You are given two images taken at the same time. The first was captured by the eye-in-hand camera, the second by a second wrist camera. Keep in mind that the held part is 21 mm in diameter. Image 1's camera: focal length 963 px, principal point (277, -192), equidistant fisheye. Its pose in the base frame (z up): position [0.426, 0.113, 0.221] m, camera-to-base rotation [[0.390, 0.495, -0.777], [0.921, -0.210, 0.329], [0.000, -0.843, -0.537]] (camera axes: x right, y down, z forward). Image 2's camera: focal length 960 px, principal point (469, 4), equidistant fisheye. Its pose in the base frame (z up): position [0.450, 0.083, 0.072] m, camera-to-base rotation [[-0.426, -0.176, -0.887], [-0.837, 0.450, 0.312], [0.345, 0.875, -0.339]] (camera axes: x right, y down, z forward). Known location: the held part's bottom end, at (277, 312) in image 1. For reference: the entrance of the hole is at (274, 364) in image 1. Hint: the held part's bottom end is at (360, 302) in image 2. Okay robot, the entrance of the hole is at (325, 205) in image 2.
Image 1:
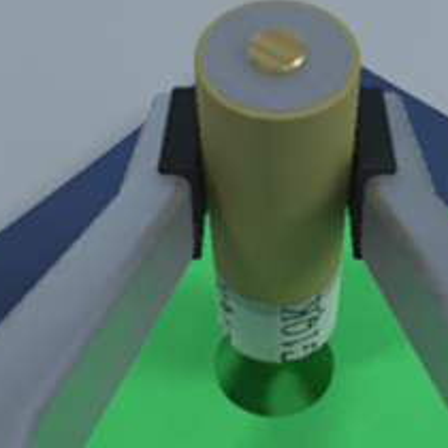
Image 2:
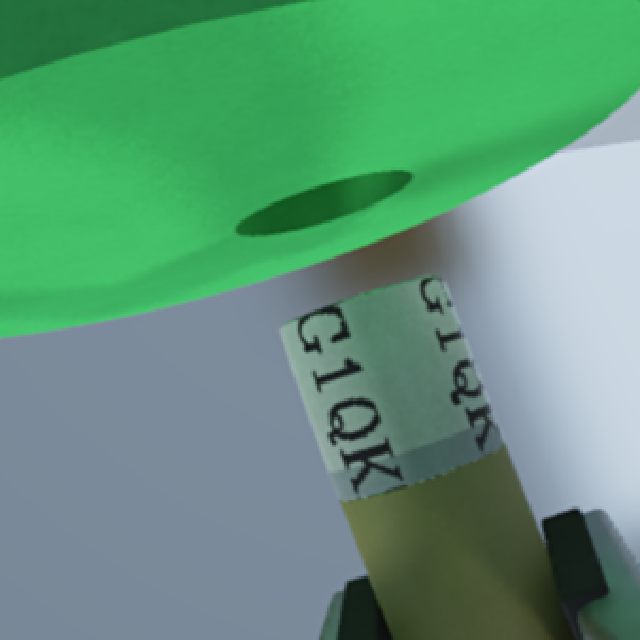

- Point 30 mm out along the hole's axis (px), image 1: (273, 290)
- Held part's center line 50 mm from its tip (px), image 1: (277, 149)
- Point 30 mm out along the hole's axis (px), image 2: (410, 445)
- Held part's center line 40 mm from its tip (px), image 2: (474, 603)
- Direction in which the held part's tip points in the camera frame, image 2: [-0.34, -0.88, 0.34]
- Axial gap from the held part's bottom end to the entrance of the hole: 11.8 mm
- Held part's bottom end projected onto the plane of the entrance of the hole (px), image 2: (329, 212)
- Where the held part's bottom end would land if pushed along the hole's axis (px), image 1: (277, 339)
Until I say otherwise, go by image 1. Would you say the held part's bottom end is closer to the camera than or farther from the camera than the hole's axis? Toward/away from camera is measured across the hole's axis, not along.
Farther
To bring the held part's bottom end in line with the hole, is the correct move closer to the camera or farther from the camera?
Closer
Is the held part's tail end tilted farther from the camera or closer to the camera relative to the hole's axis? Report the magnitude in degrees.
0°
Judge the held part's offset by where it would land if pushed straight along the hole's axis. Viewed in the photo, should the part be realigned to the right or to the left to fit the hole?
Left
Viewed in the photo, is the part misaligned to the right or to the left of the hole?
Right
